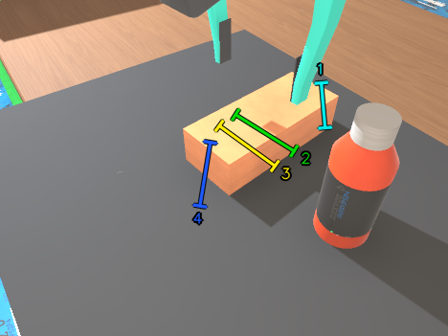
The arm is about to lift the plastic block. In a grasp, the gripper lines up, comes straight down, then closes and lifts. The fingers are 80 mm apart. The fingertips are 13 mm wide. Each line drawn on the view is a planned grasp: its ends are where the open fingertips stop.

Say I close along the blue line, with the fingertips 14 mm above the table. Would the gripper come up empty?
Yes
